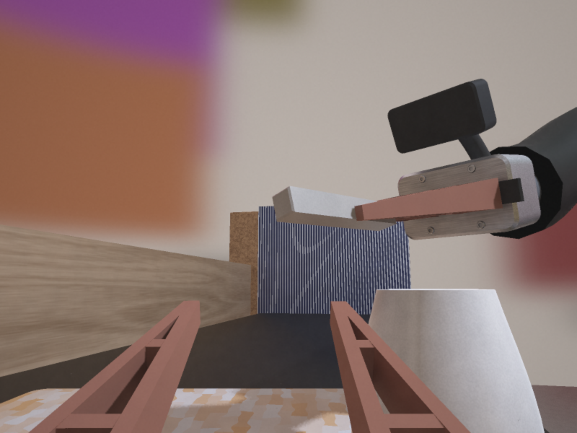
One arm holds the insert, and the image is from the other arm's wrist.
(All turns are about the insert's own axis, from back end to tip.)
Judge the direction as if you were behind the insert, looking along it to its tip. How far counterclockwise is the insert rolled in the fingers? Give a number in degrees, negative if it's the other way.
-14
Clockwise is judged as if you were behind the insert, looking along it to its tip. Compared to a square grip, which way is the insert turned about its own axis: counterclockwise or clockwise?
clockwise
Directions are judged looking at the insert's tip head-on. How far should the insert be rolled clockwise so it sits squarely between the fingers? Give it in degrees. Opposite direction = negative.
14
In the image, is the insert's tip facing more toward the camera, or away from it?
toward
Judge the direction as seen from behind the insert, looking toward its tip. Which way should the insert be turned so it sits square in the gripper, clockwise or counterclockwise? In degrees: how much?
counterclockwise, 14°
